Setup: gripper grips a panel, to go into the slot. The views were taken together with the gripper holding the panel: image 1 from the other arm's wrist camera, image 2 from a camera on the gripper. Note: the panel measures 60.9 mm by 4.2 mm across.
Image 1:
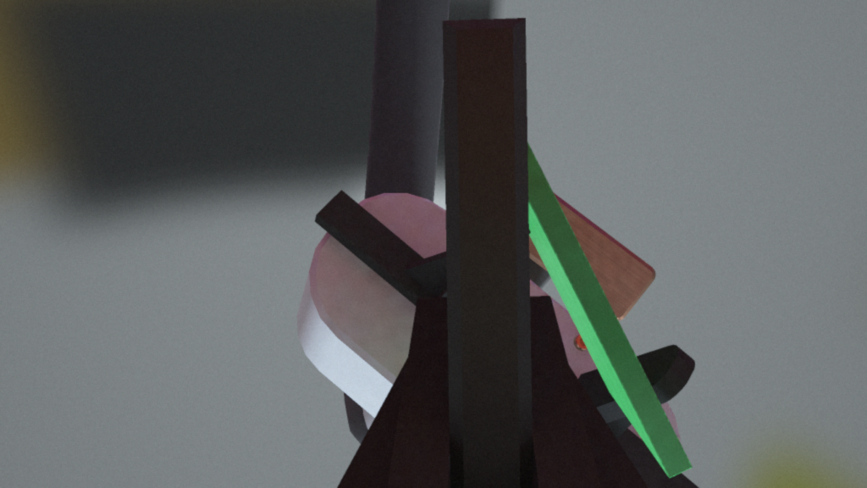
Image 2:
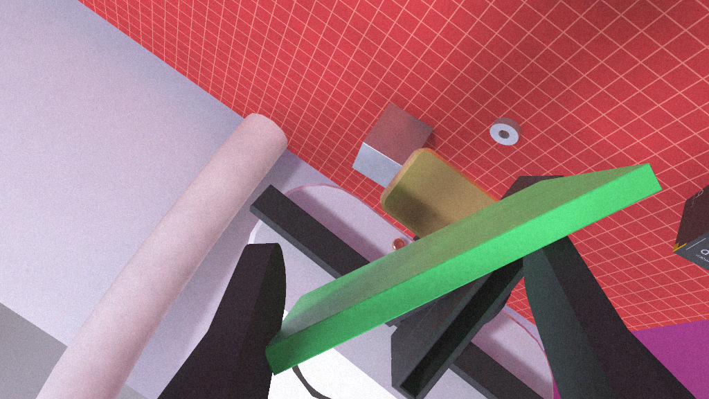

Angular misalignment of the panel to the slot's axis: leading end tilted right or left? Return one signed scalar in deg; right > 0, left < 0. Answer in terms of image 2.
-2.5
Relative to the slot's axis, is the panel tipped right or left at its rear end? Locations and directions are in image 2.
Right
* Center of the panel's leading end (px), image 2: (424,246)
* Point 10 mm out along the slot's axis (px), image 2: (497,303)
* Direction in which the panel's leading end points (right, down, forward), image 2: [0.02, 0.02, 1.00]
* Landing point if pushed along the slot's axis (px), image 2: (423,244)
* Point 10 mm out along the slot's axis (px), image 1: (480,305)
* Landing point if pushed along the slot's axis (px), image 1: (604,313)
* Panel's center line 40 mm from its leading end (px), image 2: (454,265)
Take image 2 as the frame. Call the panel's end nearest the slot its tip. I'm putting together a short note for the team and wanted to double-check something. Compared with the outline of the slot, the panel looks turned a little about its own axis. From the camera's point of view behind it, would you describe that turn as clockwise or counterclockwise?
Clockwise
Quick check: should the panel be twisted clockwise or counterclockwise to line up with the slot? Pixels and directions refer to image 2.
counterclockwise
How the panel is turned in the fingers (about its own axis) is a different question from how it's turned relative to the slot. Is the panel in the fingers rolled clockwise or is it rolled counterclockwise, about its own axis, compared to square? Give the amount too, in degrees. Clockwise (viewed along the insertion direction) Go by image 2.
Counterclockwise, 23.2°
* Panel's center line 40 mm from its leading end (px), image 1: (563,277)
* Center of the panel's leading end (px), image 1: (598,310)
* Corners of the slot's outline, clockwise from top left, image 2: (564,184), (580,197), (415,398), (400,386)
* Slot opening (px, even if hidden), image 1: (481,312)
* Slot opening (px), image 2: (488,293)
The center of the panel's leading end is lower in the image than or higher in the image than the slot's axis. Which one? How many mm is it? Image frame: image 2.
Higher, 11.4 mm
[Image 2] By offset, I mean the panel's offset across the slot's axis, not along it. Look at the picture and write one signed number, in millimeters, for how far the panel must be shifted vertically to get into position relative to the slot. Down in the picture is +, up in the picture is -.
+11.4 mm
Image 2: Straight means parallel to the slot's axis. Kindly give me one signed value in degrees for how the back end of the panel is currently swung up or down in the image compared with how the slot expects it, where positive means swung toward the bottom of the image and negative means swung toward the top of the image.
-3.4°
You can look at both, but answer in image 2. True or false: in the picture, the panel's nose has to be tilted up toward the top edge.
True
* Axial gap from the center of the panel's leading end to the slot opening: 4.1 mm
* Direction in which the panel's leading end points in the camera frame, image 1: [-0.06, 0.08, -0.99]
